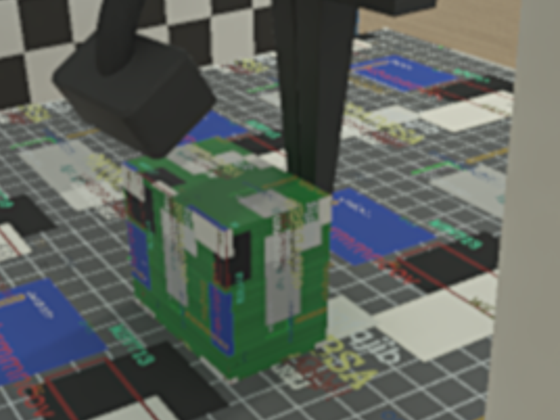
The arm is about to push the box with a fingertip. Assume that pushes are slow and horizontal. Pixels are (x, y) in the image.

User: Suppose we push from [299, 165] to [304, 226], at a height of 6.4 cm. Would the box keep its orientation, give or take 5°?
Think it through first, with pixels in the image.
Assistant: In the image, it goes mostly down.
The center of mass is at [223, 253]. Projected to the push's height, it's at [221, 189].
The push's line passes right of the center of mass.
Pushing down, right of the center of mass, turns it clockwise.
Answer: No
